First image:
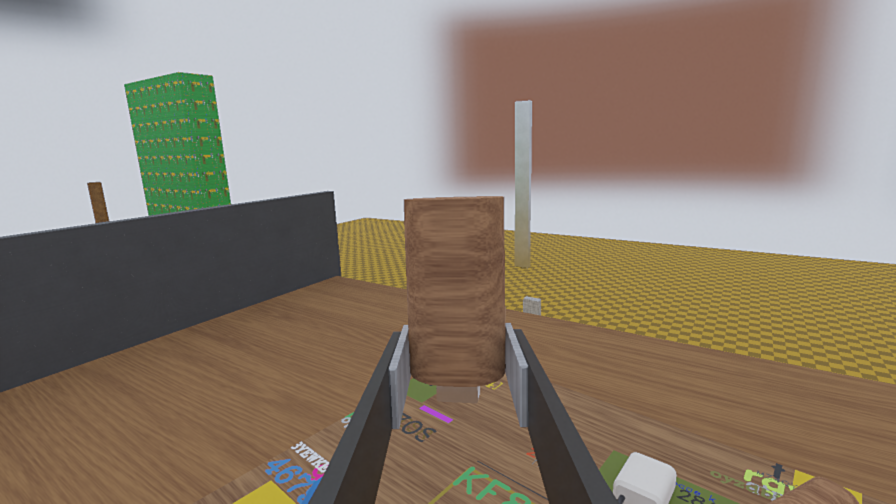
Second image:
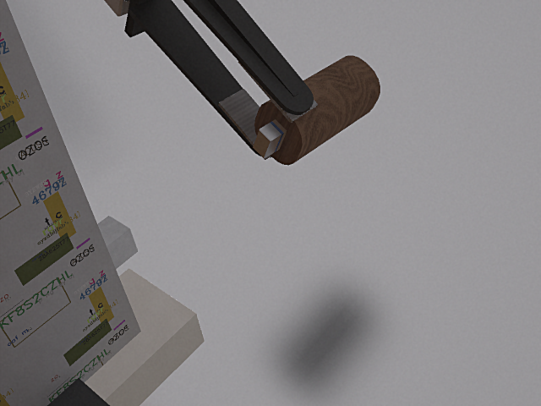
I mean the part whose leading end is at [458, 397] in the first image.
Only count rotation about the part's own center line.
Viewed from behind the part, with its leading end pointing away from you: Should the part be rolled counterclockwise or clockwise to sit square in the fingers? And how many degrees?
counterclockwise, 8 deg
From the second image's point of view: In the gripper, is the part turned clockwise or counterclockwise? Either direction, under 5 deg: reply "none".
counterclockwise
